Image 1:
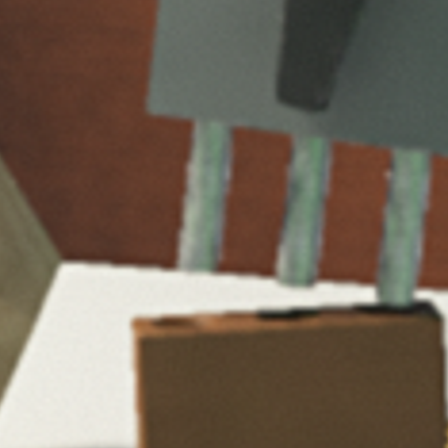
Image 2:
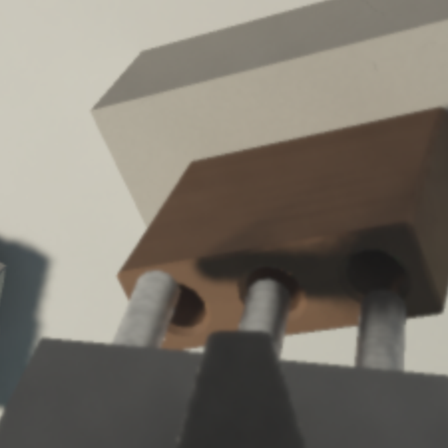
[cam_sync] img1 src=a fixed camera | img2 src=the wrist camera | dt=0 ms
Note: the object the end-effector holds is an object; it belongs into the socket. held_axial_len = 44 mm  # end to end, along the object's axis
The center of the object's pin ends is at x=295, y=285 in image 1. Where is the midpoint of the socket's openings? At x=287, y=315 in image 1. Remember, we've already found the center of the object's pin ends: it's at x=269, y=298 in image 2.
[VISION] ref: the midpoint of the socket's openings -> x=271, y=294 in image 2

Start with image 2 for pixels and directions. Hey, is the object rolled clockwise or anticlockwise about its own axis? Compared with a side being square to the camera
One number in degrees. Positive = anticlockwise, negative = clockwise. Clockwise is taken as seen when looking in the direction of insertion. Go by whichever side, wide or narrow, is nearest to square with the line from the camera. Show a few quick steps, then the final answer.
Across its tip, its midline runs from x=138, y=287 to x=403, y=310
Square to the camera, that would run from x=139, y=267 to x=400, y=330
So it's rolled about 10° anticlockwise
Answer: +10
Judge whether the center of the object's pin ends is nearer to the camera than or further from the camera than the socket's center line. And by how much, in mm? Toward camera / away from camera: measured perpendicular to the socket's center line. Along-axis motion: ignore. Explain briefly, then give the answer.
Image 2: tip at x=269, y=298, socket at x=271, y=294
Image 1: tip at x=295, y=285, socket at x=287, y=315
Let g be the gap along the axis, d the offset away from image 2's camera, and s the offset to the right in image 2
s ≈ -0.1 mm
In image 2 it looks 0.5 mm out along the axis: 0.65 g + 0.76 d = 0.5
In image 1 it looks 3.4 mm out along the axis: 0.98 g - 0.14 d - 0.1 s = 3.4
Solving: g = 3.2 mm, d = -2.1 mm
Answer: 2.1 mm nearer
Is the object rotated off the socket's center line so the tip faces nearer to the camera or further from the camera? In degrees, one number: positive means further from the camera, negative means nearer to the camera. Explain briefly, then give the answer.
If it were straight, the object would be seen about 41° from end-on
It's seen about 35° from end-on
Its rear end leans 41 - 35 = 6° nearer to the camera, so its tip points further from the camera
Answer: +6
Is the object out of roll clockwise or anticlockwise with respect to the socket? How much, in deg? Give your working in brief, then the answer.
Across its tip, its midline runs from x=138, y=287 to x=403, y=310
Matched to the socket, that would run from x=149, y=328 to x=397, y=266
So it's rolled about 22° clockwise
Answer: 22 deg clockwise
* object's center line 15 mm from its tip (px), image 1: x=310, y=159
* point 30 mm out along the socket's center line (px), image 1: x=276, y=60
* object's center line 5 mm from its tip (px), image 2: x=262, y=326
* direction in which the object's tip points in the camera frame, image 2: [0.16, -0.44, 0.89]
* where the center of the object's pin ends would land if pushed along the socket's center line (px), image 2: x=277, y=281
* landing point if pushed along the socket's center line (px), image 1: x=296, y=312
